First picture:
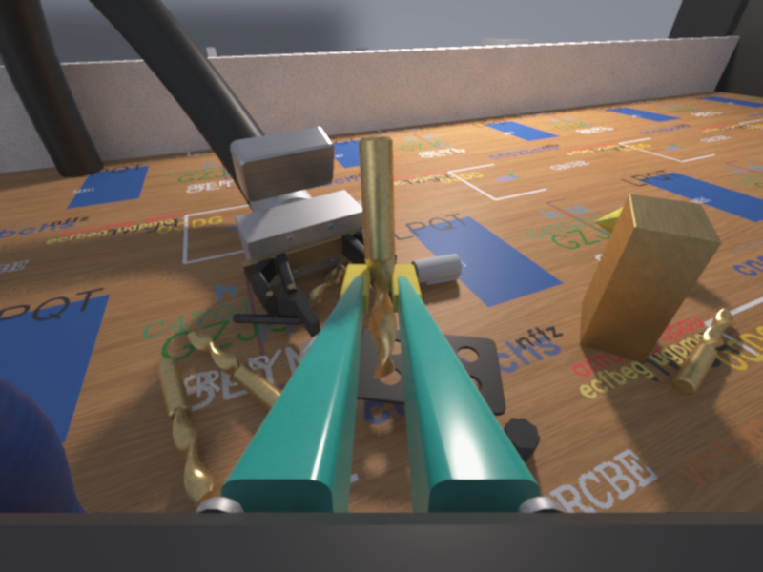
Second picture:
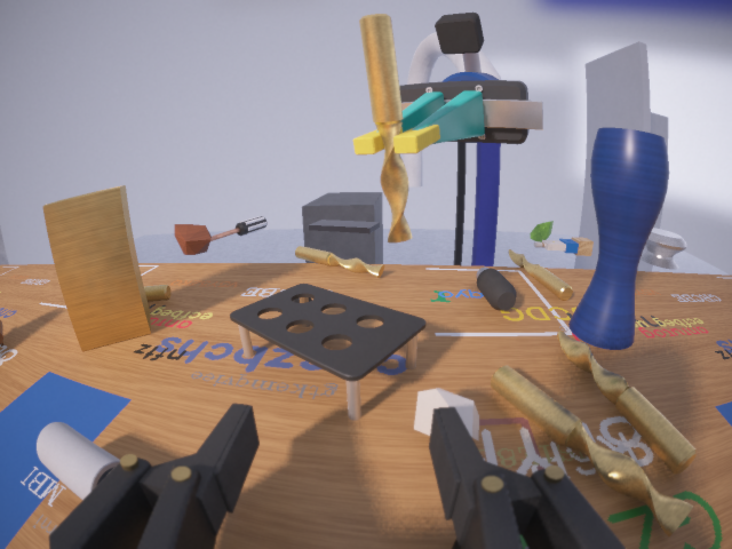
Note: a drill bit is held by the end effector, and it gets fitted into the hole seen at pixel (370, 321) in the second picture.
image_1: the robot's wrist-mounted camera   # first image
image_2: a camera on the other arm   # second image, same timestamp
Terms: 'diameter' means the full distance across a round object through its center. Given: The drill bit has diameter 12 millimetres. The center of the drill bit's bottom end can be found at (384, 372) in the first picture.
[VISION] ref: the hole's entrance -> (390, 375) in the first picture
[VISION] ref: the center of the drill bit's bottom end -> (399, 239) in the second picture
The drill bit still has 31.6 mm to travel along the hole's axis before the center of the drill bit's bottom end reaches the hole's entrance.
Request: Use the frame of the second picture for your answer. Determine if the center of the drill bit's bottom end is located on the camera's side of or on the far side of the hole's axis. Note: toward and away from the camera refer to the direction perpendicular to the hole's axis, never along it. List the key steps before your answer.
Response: The second picture: lower end at (399, 239), hole at (370, 321)
The first picture: lower end at (384, 372), hole at (390, 375)
Let g be the gap along the axis, d the offset away from the second picture's camera, and s the offset to the right in the second picture
s ≈ 13.4 mm
In the second picture it looks 36.7 mm out along the axis: 0.88 g + 0.47 d - 0.02 s = 36.7
In the first picture it looks 1.3 mm out along the axis: 0.62 g - 0.69 d - 0.37 s = 1.3
Solving: g = 31.7 mm, d = 19.4 mm
Answer: Far side
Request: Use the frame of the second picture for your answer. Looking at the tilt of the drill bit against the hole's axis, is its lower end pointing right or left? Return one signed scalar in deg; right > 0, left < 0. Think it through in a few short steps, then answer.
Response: Lower end at (399, 239)
50 mm back along its center line: (389, 130)
If it were straight, that would be at (399, 128)
The difference has a component of 11.1 px left
At about 2.41 px/mm, that's 11.1 / 2.41 = 4.6 mm
Its top leans asin(4.6 / 50) = 5° that way, so its lower end points right
Answer: +5
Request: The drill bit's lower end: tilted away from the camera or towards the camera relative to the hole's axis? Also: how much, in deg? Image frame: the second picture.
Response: Away, 14°
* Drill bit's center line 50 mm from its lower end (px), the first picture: (380, 266)
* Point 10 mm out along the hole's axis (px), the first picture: (390, 363)
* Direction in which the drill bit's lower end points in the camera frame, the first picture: [0.03, 0.93, 0.37]
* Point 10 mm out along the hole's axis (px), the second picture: (369, 300)
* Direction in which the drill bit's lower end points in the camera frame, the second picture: [0.13, 0.82, 0.56]
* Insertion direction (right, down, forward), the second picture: [0.02, 0.94, 0.35]
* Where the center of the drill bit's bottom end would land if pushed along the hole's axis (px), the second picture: (399, 302)
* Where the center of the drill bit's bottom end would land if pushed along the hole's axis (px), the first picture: (384, 413)
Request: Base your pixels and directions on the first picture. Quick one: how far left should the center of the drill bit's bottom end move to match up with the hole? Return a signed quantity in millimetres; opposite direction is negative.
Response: -2.8
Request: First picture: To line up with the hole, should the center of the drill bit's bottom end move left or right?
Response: Right
